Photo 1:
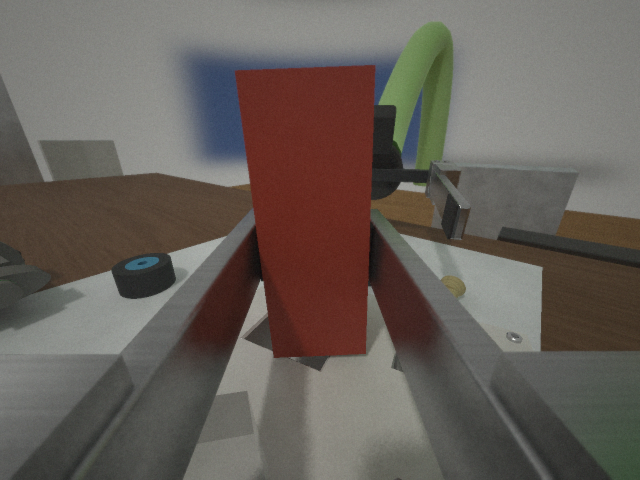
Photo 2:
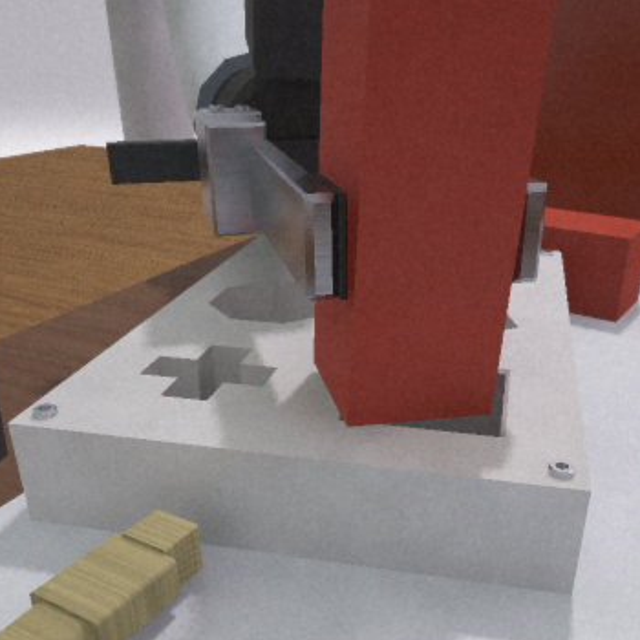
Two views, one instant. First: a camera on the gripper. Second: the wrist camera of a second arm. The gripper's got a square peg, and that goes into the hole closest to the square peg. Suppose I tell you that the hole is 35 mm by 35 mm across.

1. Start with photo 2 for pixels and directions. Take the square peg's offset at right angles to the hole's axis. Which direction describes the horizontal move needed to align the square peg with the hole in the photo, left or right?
Right

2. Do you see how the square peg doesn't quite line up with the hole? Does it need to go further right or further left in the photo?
It needs to go further right.

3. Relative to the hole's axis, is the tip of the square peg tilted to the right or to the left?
left

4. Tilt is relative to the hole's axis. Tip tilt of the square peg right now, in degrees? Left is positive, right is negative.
+3°

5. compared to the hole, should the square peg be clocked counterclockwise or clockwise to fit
clockwise

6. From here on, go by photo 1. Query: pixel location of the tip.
(319, 325)

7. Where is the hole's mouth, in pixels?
(302, 323)

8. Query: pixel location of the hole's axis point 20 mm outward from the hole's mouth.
(300, 284)

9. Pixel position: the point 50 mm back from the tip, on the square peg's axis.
(313, 211)

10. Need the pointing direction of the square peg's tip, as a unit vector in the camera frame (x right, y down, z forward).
[0.04, 0.94, 0.35]

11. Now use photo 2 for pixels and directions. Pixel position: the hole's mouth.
(430, 392)

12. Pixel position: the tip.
(397, 386)

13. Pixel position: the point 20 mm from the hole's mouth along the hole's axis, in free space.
(435, 313)

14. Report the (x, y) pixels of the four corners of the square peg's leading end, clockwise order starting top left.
(313, 362), (438, 354), (491, 414), (347, 427)

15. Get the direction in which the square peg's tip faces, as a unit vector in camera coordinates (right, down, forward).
[-0.07, 0.88, 0.48]

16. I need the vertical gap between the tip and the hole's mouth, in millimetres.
1.2 mm

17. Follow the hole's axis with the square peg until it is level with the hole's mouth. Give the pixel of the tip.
(397, 391)

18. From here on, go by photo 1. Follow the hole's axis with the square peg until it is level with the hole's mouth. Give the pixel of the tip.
(319, 327)
